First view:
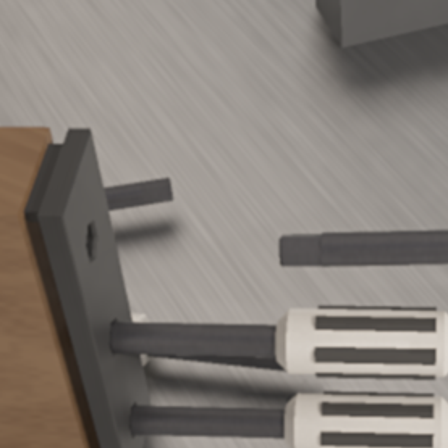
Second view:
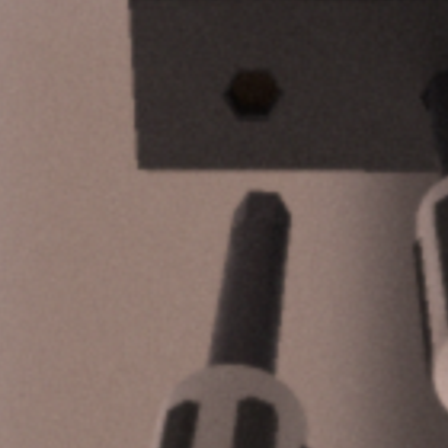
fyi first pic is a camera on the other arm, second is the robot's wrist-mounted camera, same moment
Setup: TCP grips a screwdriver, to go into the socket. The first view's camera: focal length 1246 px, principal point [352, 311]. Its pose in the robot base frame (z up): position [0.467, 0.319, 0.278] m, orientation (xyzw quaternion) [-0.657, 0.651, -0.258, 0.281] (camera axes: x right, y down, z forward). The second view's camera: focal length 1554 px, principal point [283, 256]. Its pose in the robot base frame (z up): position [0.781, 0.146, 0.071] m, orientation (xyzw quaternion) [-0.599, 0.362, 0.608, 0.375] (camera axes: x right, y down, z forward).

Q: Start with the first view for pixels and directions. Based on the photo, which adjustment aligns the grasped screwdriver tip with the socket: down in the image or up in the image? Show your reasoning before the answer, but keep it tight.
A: Leading end at [280, 250], socket at [91, 241]
Gap along the axis ≈ 44.8 mm
Pushed straight in, it lands at [94, 247]
Its miss has a component of 6.1 px down in the image
Scale that way ≈ 4.17 px/mm
Offset = 6.1 / 4.17 = 1.5 mm
=> Up
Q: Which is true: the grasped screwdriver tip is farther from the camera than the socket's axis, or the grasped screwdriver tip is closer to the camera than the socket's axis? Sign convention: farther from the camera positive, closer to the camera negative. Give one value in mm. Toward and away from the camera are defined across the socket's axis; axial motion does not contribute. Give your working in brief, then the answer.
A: The first view: leading end at [280, 250], socket at [91, 241]
The second view: leading end at [262, 212], socket at [254, 95]
Let g be the gap along the axis, d the offset away from the first view's camera, and s the offset downward in the first view
s ≈ 1.5 mm
In the first view it looks 44.0 mm out along the axis: 0.97 g + 0.26 d = 44.0
In the second view it looks 16.4 mm out along the axis: 0.39 g - 0.74 d + 0.55 s = 16.4
Solving: g = 44.7 mm, d = 2.5 mm
=> 2.5
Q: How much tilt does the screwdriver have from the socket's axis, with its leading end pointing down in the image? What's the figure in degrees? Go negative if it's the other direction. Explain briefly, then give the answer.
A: Leading end at [280, 250]
30 mm back along its center line: [406, 248]
If it were straight, that would be at [406, 252]
The difference has a component of 4.6 px up in the image
At about 4.21 px/mm, that's 4.6 / 4.21 = 1.1 mm
Its back end leans asin(1.1 / 30) = 2° that way, so its leading end points down in the image
=> 2
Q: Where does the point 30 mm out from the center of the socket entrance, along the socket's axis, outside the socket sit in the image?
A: [217, 243]
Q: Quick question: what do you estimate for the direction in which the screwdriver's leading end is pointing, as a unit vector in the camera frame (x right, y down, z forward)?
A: [-1.00, 0.02, 0.06]
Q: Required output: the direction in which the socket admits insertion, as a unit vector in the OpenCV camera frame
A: [-1.00, -0.02, 0.06]
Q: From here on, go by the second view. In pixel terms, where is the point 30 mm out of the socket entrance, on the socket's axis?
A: [246, 173]
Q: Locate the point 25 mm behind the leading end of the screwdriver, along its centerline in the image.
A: [251, 297]
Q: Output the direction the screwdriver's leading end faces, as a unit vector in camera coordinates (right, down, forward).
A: [0.05, -0.46, 0.89]
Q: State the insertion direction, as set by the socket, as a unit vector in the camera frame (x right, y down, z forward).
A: [0.02, -0.48, 0.88]
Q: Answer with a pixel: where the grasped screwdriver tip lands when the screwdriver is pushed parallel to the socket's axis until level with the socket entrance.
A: [271, 90]
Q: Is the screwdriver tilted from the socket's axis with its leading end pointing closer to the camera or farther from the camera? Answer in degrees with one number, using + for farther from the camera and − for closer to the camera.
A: 1
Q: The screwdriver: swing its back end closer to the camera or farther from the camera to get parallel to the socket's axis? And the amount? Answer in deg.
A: 1 degree farther
